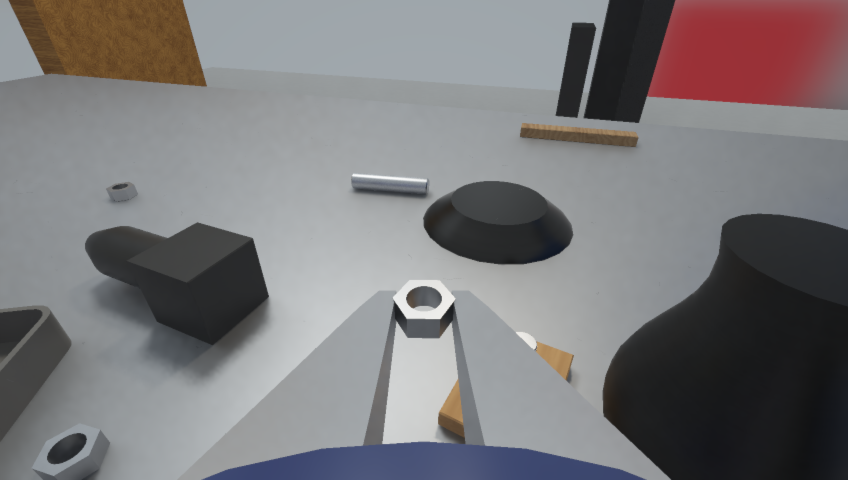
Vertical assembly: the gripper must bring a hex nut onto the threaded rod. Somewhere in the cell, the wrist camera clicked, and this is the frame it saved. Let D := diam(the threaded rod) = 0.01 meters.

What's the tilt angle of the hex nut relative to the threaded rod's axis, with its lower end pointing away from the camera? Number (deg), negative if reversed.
3
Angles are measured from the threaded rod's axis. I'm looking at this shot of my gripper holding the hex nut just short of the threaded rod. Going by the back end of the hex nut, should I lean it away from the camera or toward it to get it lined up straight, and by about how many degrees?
Away from the camera, 3°
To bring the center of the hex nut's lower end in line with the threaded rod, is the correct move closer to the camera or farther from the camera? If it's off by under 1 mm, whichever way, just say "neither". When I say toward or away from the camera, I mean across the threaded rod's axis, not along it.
farther
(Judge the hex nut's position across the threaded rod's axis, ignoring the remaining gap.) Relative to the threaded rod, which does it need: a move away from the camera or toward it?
away
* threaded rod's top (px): [522, 342]
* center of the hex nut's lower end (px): [424, 318]
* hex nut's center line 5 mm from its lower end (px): [424, 306]
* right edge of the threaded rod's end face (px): [537, 344]
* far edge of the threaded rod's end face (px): [521, 331]
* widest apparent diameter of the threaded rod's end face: 31 px
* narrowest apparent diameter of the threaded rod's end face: 21 px
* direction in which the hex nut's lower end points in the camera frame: [0.00, 0.81, 0.59]
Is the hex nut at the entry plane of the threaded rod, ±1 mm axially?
no
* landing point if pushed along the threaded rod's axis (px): [424, 346]
